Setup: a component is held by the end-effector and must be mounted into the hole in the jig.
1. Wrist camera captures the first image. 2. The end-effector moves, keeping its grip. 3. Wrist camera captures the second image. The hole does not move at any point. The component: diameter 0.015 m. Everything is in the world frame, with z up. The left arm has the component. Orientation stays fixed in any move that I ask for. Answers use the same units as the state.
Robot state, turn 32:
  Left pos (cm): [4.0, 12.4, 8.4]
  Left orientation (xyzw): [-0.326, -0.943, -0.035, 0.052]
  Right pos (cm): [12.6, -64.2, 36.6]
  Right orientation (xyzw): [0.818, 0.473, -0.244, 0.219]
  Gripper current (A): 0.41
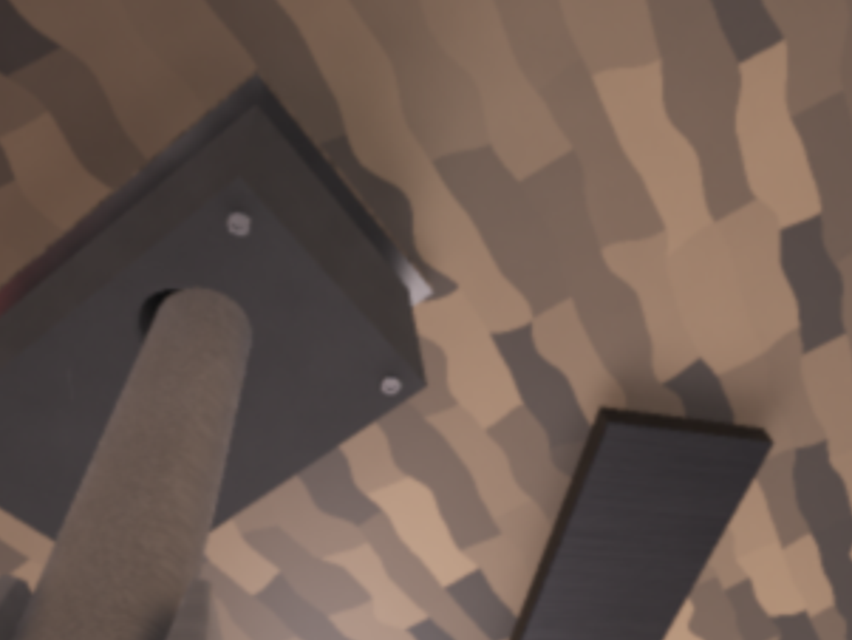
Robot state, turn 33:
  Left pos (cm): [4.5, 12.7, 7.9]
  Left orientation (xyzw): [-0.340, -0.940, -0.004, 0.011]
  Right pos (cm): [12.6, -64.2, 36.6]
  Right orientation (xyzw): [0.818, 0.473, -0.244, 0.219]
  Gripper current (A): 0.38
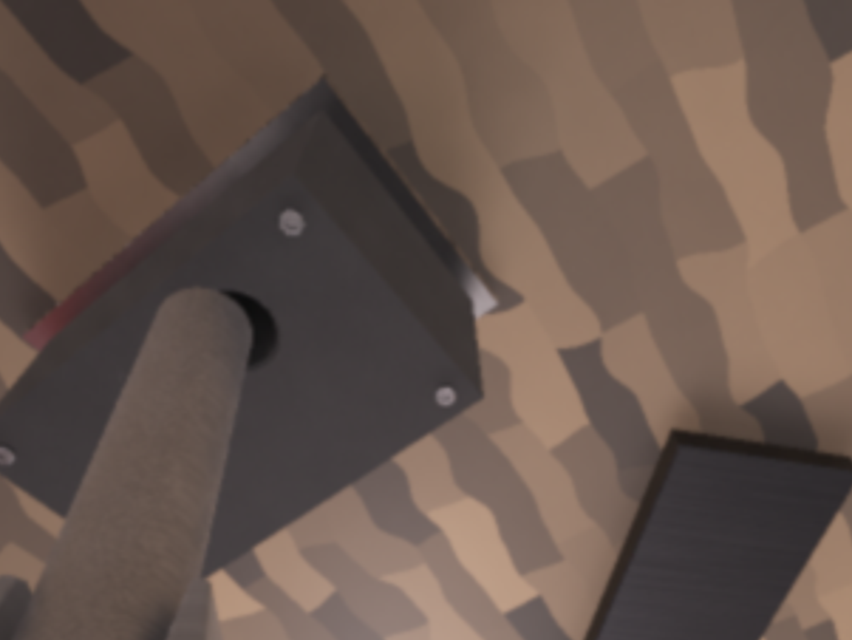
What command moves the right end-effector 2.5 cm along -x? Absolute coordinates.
[10.1, -64.2, 36.6]

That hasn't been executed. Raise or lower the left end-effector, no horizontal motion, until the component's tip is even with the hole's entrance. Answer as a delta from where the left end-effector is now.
[0.0, 0.0, -1.0]

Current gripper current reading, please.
0.38 A
